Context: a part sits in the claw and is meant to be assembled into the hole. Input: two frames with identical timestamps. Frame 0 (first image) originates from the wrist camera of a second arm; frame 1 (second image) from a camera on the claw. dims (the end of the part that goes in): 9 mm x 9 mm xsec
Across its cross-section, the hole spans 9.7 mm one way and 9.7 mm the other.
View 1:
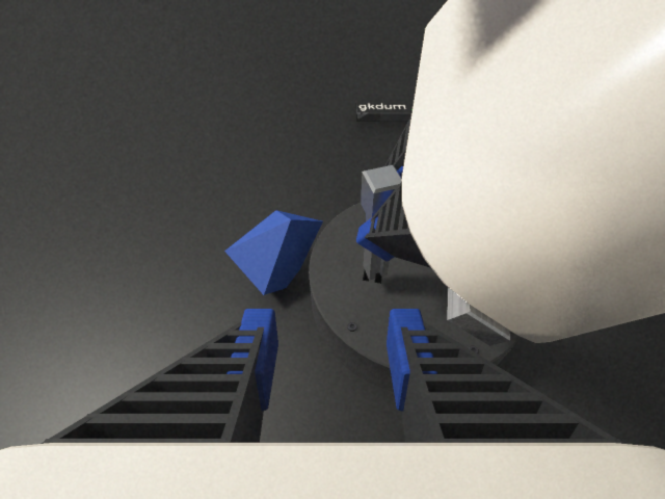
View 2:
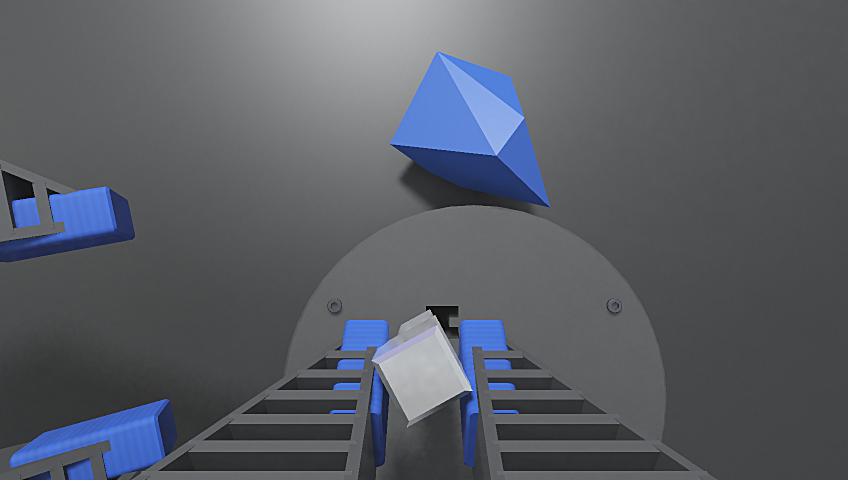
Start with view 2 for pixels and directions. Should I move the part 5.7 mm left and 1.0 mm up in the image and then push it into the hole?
Not yet. That move goes the wrong way. Turn the part 28.4 degrees clockwise, as seen from its back end. Move the part 5.7 mm right and 1.0 mm up in the image. Then slide it straight in.

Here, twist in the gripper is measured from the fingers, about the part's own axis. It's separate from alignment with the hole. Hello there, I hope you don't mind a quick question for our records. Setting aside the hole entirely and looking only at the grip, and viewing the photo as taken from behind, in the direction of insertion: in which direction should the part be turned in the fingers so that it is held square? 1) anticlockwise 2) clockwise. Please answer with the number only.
2

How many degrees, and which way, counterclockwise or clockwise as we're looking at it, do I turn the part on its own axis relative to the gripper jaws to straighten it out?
28.4 degrees clockwise
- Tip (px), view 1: (374, 271)
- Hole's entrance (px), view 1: (373, 274)
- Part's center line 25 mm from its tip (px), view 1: (378, 237)
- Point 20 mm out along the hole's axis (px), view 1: (376, 250)
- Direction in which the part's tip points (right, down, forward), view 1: [0.03, 0.63, 0.77]
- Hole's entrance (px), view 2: (442, 322)
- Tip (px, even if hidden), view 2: (423, 331)
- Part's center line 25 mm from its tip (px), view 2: (422, 345)
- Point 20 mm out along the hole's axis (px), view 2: (444, 333)
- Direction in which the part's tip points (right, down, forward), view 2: [0.00, 0.05, 1.00]
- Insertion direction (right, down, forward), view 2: [0.00, 0.03, 1.00]
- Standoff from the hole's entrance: 10.7 mm
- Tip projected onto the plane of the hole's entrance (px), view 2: (423, 325)
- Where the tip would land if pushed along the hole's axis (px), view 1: (373, 283)

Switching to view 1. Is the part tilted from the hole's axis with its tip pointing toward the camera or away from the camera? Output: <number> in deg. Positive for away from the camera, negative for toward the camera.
0.0
